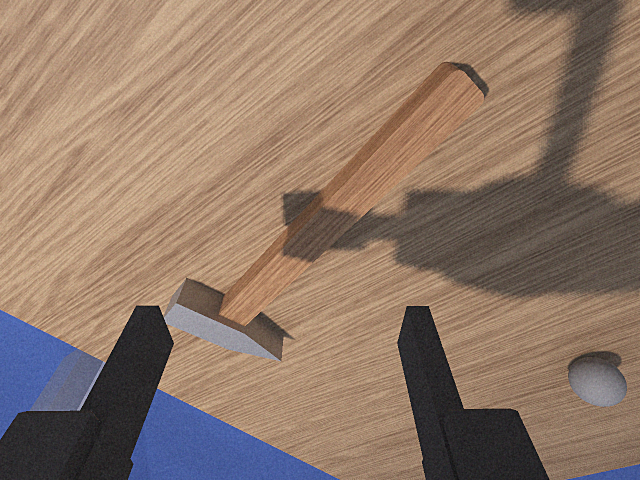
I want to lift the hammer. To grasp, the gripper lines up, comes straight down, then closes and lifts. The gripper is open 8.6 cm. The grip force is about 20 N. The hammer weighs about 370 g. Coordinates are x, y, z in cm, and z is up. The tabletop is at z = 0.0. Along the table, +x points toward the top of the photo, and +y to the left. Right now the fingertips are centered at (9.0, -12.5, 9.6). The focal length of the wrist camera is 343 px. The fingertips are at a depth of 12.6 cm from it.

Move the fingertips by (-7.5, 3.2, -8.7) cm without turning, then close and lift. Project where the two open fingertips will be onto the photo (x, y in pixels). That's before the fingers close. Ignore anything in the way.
(193, 292) and (316, 293)

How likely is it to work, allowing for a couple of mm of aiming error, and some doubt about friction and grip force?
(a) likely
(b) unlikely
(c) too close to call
b

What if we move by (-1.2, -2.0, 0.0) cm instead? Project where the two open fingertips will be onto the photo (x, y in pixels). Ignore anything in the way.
(226, 343) and (447, 343)

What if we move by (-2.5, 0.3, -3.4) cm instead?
(199, 301) and (374, 301)

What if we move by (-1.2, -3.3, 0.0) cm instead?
(260, 343) and (480, 343)

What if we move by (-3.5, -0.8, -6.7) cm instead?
(235, 269) and (382, 270)

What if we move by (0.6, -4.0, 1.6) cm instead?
(270, 351) and (536, 350)

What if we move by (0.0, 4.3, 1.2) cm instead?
(28, 354) and (283, 353)

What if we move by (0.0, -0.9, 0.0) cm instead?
(192, 324) and (425, 324)

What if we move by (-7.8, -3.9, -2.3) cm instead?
(289, 379) and (442, 378)
